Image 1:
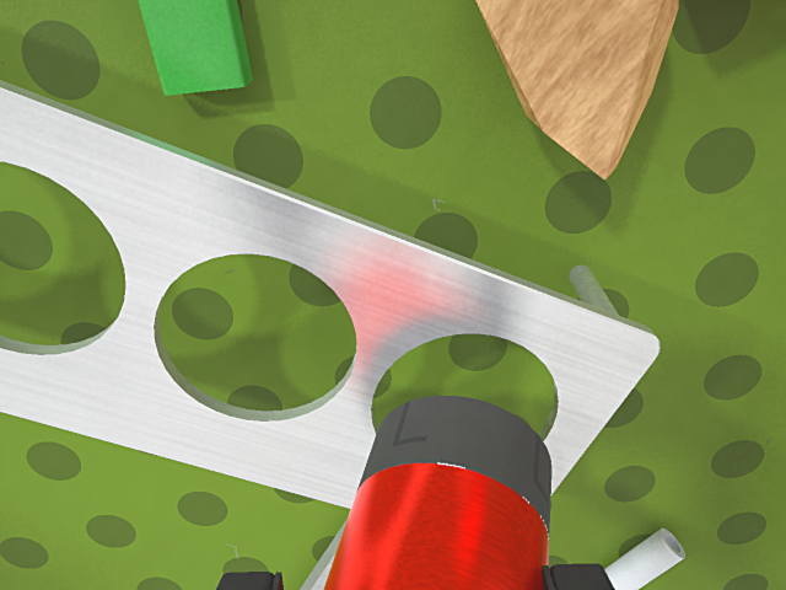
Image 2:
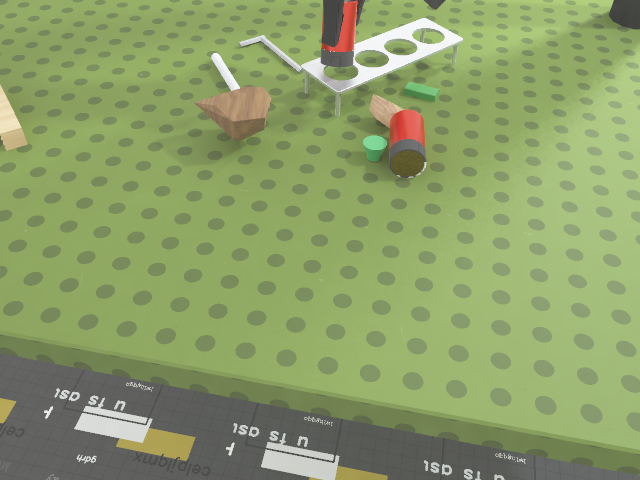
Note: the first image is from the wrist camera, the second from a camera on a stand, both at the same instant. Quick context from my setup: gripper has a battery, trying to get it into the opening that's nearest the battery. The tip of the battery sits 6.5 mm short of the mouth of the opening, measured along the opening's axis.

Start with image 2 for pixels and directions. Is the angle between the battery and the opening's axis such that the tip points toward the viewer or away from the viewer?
toward

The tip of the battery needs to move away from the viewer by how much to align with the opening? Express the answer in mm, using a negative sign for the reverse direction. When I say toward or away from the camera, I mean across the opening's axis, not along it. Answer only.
-3

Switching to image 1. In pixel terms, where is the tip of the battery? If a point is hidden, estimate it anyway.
(461, 457)

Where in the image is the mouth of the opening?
(464, 411)

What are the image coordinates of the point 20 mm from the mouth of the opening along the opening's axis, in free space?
(478, 492)

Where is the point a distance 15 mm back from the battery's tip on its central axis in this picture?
(448, 527)

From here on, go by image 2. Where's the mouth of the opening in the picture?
(341, 70)

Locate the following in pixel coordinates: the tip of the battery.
(336, 63)

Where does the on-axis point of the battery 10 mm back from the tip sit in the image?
(337, 53)

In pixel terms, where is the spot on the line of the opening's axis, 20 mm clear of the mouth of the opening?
(341, 52)

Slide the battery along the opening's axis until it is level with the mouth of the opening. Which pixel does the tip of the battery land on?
(336, 68)

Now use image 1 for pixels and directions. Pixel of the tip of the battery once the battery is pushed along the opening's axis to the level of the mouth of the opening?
(457, 433)

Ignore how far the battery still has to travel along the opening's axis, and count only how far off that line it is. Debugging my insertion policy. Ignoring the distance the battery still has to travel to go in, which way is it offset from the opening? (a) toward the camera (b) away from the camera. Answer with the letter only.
b

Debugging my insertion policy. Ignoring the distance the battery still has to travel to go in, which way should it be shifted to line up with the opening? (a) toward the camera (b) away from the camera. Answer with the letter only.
a

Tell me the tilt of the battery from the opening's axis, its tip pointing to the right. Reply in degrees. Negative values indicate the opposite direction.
+15.4

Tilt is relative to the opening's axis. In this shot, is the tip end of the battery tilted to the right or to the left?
It's tilted to the right.
